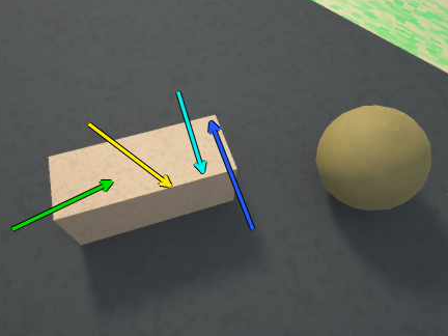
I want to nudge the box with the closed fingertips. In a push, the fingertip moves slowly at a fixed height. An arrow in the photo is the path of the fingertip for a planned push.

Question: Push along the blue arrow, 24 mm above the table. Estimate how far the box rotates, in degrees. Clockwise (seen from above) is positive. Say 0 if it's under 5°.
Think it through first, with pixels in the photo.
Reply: The push goes from [252, 228] to [211, 122].
In the photo, it goes mostly up.
The center of mass is at [148, 180].
The push's line passes right of the center of mass.
Pushing up, right of the center of mass, turns it counterclockwise.
Answer: -42
